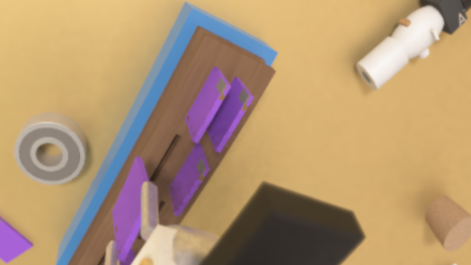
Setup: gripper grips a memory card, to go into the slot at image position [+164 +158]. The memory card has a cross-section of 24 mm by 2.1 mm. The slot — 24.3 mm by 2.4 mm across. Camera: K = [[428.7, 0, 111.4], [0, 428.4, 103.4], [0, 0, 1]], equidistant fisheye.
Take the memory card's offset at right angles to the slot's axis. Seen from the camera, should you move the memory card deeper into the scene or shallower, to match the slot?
Deeper
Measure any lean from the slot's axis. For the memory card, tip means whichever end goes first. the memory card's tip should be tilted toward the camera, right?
yes
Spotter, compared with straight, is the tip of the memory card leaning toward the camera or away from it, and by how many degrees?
Away from the camera, 8°
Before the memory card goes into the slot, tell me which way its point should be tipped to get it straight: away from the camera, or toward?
Toward
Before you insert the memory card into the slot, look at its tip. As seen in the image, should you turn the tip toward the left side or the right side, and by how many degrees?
The right side, 5 degrees
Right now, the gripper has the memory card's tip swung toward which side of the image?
Left
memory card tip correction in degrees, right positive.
5
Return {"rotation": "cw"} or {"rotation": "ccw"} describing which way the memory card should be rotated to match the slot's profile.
{"rotation": "cw"}
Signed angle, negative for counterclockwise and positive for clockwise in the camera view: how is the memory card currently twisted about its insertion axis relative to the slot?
-3°
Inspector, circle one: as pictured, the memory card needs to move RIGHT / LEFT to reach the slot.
Right
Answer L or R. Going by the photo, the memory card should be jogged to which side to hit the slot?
R
